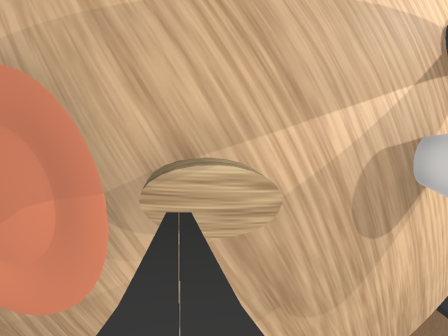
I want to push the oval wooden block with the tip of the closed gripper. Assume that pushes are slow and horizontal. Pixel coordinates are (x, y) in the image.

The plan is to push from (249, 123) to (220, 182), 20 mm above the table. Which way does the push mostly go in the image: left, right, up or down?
down

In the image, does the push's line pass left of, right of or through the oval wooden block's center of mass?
Through it

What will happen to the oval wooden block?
It slides along with almost no turn.
